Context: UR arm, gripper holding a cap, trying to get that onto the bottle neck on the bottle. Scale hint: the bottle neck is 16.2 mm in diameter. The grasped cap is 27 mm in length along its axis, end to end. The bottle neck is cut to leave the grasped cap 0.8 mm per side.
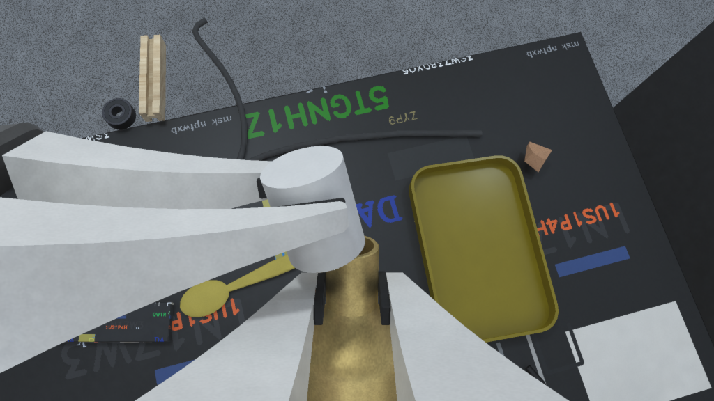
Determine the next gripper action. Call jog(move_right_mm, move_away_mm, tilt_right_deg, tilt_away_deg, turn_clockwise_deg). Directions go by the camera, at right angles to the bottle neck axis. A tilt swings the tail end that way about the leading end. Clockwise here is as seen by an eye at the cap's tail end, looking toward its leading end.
jog(7.2, 7.9, 13, 9, 0)

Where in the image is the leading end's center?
x=327, y=248

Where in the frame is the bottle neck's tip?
x=352, y=245

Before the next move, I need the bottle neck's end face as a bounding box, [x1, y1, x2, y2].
[325, 233, 378, 257]

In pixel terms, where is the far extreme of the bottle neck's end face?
x=351, y=233

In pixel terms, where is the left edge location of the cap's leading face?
x=289, y=256

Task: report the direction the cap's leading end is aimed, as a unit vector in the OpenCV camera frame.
[0.23, 0.84, 0.50]

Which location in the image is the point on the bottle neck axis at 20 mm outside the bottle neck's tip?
x=352, y=182

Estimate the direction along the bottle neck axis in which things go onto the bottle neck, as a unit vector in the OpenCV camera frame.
[0.00, 0.93, 0.37]

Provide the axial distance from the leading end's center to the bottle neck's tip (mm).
3.1

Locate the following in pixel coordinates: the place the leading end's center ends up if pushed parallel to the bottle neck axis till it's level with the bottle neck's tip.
x=327, y=257
